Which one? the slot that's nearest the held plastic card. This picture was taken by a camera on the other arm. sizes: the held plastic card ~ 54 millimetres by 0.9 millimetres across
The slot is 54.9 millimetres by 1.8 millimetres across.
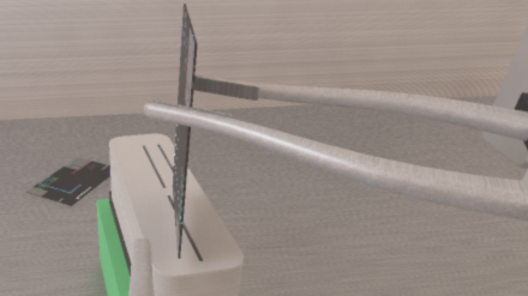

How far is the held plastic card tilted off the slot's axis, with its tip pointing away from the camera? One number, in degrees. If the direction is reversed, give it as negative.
+3

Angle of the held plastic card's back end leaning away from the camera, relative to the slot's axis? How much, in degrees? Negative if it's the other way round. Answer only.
-3

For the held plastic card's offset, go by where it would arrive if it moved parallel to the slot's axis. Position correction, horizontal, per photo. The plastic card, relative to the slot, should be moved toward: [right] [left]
Right

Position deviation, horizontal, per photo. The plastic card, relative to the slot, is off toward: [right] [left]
Left

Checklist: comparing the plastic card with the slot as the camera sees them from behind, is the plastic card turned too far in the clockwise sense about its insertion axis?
Yes

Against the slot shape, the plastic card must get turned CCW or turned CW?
CCW

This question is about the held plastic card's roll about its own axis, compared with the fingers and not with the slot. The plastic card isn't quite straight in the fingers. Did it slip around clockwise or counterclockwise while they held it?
It slipped around counterclockwise, 26 degrees.

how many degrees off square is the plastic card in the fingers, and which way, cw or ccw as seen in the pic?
26° ccw

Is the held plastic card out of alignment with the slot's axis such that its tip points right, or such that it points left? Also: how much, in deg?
left, 1°

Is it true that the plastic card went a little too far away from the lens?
No

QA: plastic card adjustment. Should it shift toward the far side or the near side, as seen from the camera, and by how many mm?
Far side, 4 mm
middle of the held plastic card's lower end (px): [175, 219]
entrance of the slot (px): [183, 224]

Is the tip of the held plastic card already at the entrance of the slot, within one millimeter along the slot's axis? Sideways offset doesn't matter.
no
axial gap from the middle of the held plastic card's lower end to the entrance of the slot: 6 mm
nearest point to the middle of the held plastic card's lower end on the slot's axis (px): [183, 214]
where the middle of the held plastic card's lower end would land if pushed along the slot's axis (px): [175, 229]
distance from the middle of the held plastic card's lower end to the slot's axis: 6 mm
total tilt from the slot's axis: 3°
